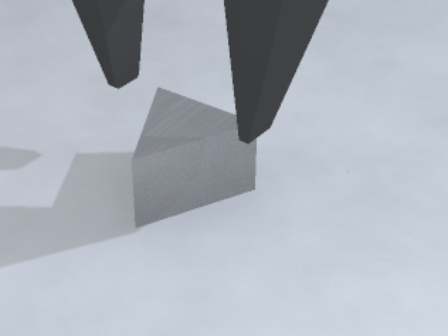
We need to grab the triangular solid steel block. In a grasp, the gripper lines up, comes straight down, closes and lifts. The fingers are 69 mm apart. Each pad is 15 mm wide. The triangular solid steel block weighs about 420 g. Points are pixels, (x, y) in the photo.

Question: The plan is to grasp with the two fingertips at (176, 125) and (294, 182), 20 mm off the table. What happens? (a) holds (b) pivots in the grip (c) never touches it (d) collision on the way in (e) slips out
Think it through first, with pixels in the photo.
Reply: Way in: a finger hits the triangular solid steel block at (161, 97).
Answer: d
